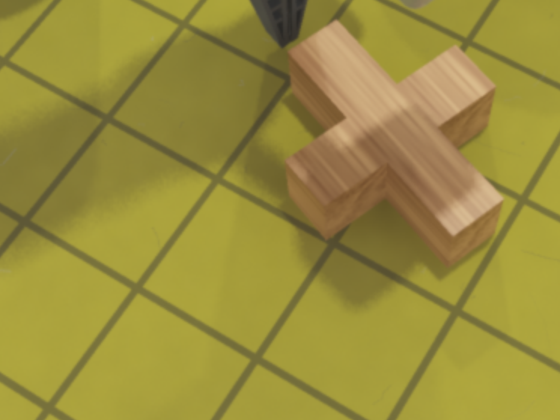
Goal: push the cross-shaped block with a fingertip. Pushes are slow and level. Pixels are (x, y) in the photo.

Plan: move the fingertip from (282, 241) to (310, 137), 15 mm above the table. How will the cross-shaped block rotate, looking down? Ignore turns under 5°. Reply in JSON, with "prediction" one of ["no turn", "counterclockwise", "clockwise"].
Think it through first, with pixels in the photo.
In the photo, it goes mostly up.
The center of mass is at (391, 142).
The push's line passes left of the center of mass.
Pushing up, left of the center of mass, turns it clockwise.
Answer: {"prediction": "clockwise"}
